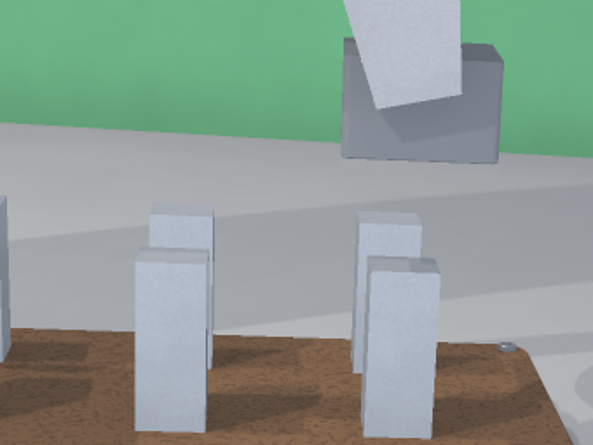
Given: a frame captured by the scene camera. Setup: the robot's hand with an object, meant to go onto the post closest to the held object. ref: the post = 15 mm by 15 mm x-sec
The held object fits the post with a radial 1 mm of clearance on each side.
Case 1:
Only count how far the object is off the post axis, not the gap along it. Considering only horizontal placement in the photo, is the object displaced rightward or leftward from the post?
It's displaced rightward.
